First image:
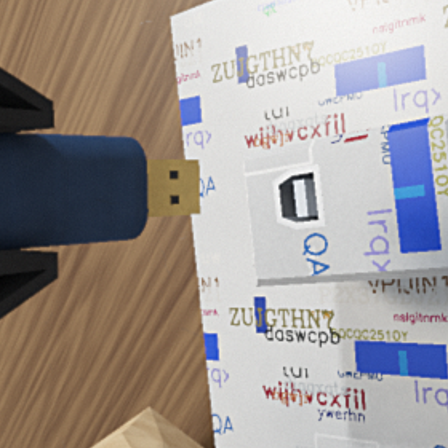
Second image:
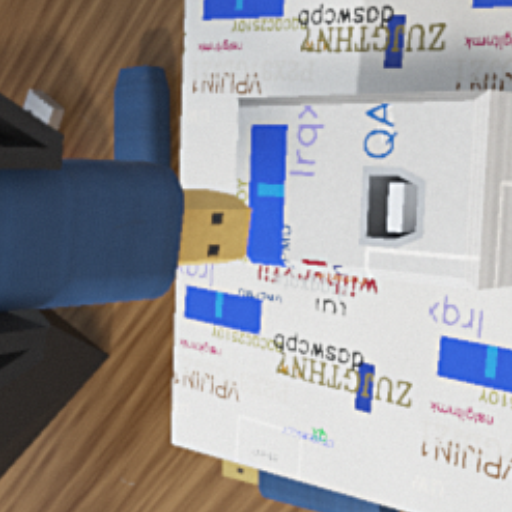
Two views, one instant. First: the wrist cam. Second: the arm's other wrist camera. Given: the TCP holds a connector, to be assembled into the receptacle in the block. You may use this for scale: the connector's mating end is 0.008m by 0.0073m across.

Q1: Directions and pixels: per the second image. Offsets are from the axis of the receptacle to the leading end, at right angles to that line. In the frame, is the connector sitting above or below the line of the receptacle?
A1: Below
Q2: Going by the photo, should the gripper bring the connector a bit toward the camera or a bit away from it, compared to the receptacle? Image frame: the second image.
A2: A bit toward the camera, 1.6 mm.
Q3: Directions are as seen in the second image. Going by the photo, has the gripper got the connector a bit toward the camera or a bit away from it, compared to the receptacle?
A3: A bit away from the camera, 1.6 mm.
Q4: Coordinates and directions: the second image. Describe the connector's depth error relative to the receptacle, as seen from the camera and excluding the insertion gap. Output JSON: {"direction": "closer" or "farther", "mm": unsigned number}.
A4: {"direction": "farther", "mm": 1.6}
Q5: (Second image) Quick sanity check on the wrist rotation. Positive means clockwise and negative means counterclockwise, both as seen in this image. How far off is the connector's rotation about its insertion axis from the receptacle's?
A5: 7°
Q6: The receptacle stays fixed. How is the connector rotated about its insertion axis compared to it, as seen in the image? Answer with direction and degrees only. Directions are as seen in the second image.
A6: clockwise 7 degrees
